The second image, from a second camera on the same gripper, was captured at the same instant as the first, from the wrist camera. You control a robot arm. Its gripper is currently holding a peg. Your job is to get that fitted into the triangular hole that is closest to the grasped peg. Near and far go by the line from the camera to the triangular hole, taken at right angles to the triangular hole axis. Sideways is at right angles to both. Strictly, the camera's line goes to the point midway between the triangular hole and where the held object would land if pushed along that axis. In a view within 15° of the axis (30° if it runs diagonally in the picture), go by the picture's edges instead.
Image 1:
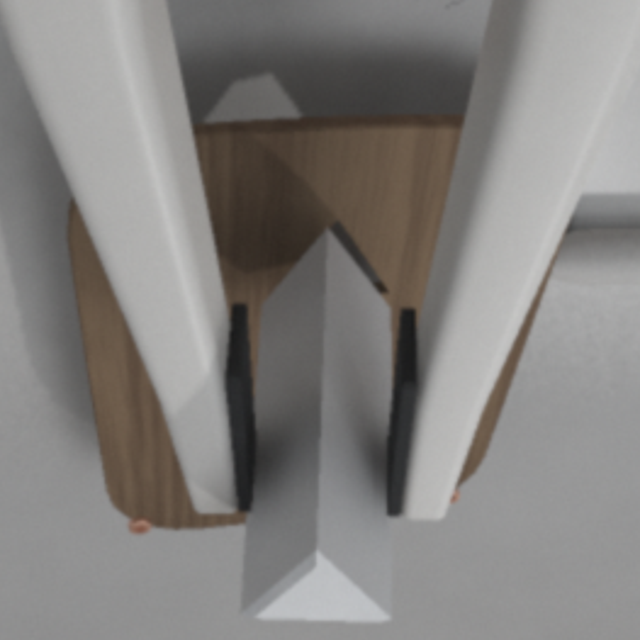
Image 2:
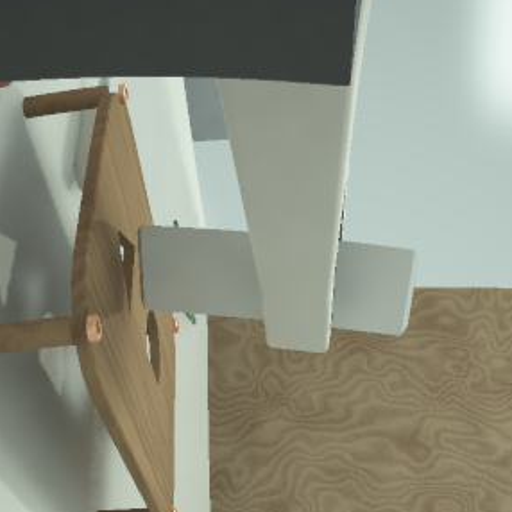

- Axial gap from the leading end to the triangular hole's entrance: 0.0045 m
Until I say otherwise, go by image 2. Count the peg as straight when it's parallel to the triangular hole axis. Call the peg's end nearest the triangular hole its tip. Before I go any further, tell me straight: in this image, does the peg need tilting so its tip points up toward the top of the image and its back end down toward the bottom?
No
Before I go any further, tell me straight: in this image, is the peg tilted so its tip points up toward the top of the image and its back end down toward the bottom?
Yes
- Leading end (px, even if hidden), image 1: (326, 276)
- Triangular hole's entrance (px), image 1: (331, 272)
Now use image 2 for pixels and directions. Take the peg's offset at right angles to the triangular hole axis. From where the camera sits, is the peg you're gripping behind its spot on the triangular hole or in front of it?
In front
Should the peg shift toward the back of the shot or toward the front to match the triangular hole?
Toward the back
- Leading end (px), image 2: (145, 257)
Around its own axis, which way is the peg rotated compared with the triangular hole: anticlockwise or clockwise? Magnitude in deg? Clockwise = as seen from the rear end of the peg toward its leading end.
Anticlockwise, 4°
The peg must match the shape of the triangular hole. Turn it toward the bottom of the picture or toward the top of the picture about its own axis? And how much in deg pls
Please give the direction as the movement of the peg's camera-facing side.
Up, 4°
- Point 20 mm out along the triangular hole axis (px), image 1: (355, 371)
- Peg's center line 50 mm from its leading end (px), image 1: (317, 567)
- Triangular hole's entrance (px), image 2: (127, 264)
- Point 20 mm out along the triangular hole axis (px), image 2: (220, 256)
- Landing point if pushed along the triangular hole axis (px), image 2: (124, 259)
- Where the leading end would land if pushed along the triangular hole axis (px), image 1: (321, 255)
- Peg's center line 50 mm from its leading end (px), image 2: (387, 279)
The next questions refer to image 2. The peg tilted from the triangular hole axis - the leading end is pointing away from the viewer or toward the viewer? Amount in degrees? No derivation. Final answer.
Away, 7°
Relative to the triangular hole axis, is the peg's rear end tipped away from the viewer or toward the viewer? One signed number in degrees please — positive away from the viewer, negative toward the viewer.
-7
